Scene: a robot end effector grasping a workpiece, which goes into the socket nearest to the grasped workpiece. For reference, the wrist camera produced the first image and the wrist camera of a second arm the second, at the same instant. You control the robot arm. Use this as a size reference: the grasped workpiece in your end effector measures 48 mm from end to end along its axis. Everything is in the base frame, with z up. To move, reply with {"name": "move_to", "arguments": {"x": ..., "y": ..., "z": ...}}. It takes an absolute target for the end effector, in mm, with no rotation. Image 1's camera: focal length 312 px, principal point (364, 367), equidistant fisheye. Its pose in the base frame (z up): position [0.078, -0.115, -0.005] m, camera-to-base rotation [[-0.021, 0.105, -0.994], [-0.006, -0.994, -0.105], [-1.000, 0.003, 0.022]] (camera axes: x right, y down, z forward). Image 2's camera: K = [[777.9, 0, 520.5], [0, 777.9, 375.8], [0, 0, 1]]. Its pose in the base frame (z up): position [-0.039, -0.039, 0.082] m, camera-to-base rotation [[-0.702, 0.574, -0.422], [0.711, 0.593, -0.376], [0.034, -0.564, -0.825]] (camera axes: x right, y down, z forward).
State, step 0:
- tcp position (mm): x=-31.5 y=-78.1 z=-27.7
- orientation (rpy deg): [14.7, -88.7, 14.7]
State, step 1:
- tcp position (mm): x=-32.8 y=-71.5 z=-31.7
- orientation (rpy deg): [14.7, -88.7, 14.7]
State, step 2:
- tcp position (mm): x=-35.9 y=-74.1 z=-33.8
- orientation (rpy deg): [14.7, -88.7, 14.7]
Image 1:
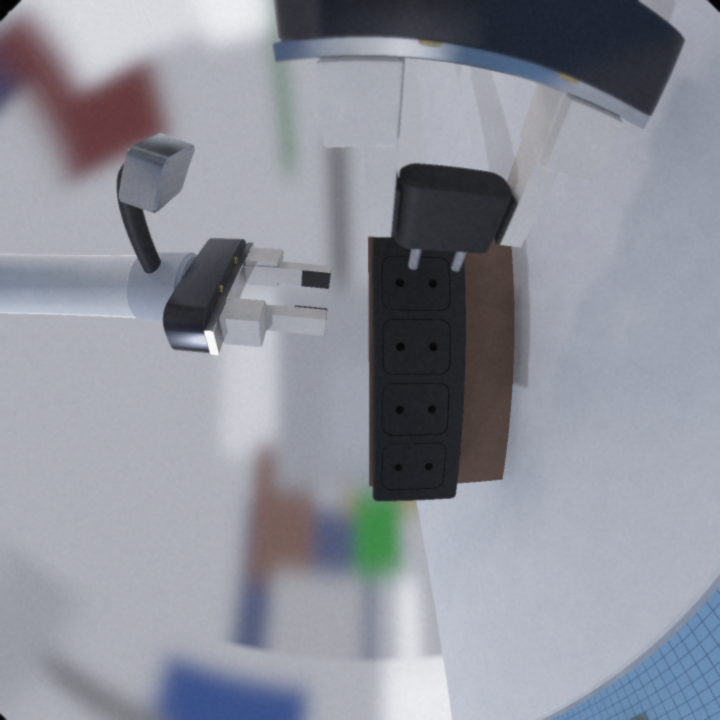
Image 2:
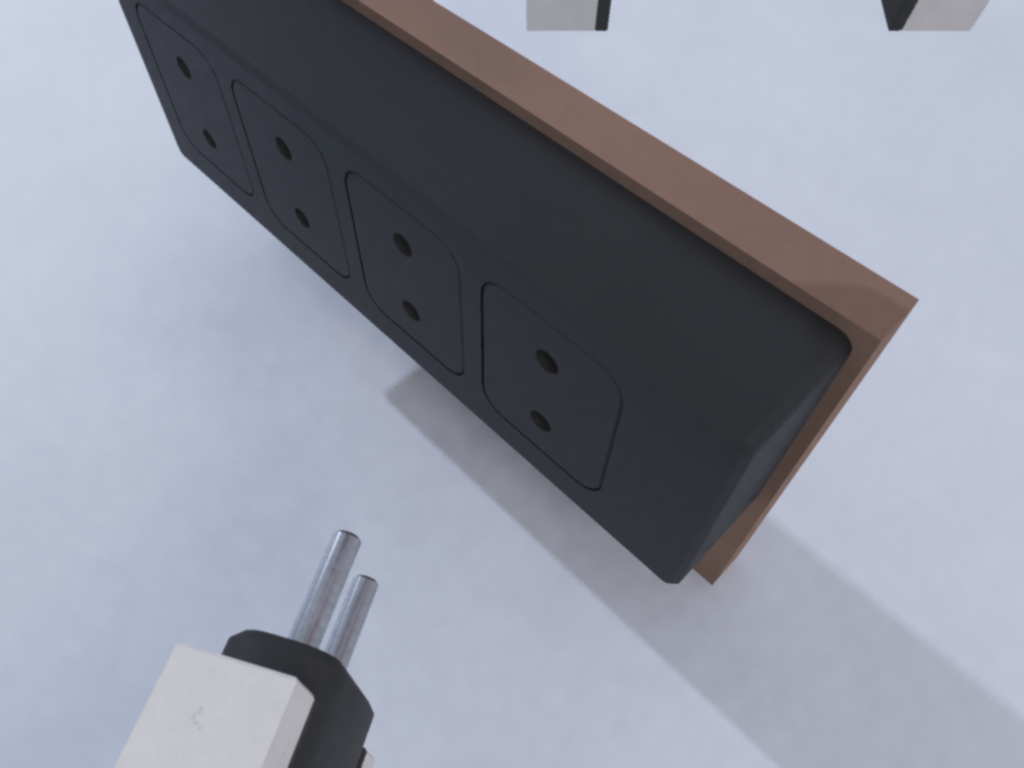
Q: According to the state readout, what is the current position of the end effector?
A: x=-35.9 y=-74.1 z=-33.8

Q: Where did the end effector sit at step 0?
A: x=-31.5 y=-78.1 z=-27.7

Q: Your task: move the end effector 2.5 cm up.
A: {"name": "move_to", "arguments": {"x": -35.9, "y": -74.1, "z": -8.8}}

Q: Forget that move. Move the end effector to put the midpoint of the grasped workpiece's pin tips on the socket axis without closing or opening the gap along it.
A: {"name": "move_to", "arguments": {"x": -35.9, "y": -74.4, "z": -31.8}}
